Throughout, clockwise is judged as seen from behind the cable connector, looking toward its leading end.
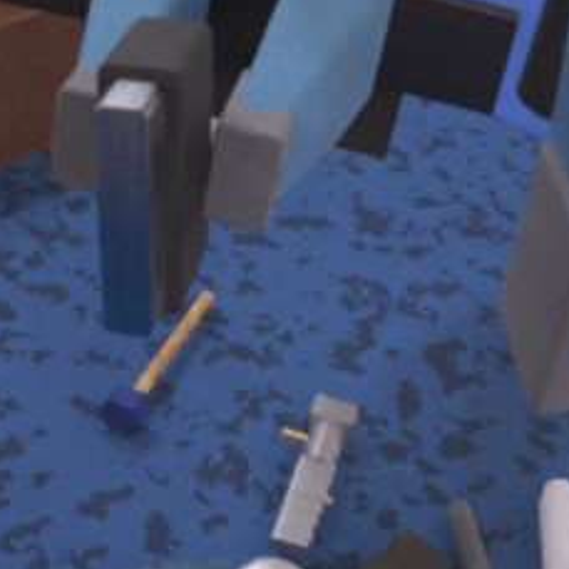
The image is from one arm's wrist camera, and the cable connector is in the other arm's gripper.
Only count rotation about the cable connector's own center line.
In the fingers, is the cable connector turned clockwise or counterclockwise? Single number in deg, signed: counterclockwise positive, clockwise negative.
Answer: -7.6
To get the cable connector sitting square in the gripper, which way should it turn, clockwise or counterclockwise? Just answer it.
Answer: Counterclockwise
